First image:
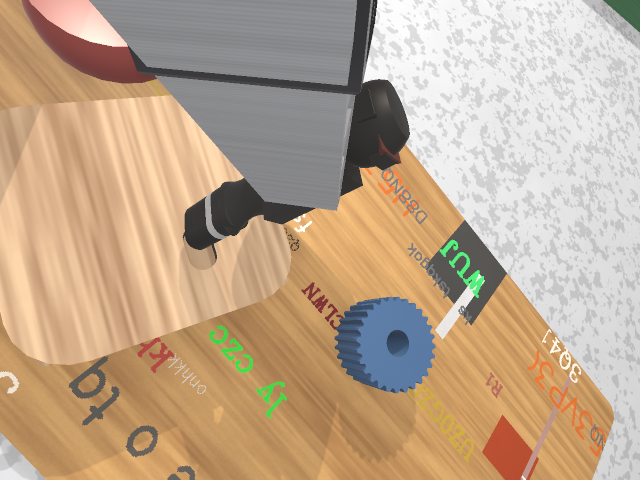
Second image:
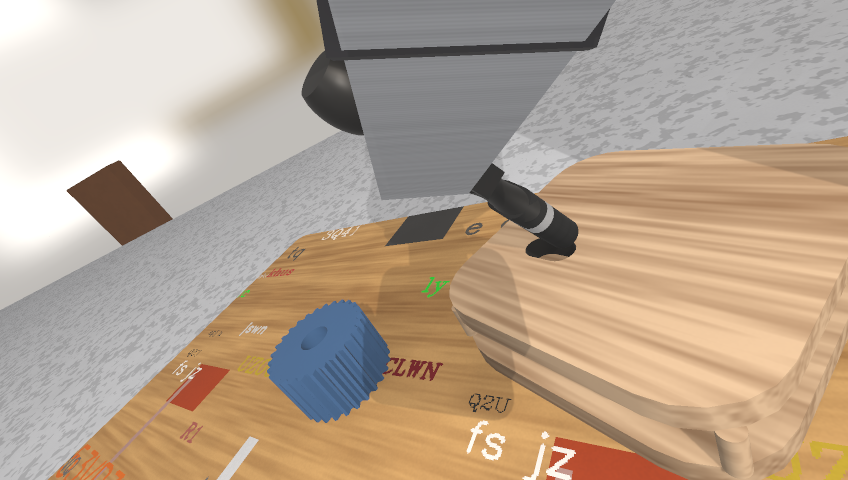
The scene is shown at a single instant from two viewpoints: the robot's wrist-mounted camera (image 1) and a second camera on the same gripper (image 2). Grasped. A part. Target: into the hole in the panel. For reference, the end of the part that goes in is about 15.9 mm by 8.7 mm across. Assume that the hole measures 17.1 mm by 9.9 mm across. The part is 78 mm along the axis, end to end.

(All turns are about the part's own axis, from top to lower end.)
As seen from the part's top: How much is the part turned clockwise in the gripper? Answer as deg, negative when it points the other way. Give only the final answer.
-30

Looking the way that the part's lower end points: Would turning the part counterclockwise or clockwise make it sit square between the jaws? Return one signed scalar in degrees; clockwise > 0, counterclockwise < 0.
+30

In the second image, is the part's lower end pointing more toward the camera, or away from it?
Away

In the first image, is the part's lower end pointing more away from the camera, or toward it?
Away

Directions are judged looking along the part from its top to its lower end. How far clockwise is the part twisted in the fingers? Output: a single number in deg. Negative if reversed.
-30

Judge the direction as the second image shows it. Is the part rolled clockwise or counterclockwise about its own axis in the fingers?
Counterclockwise
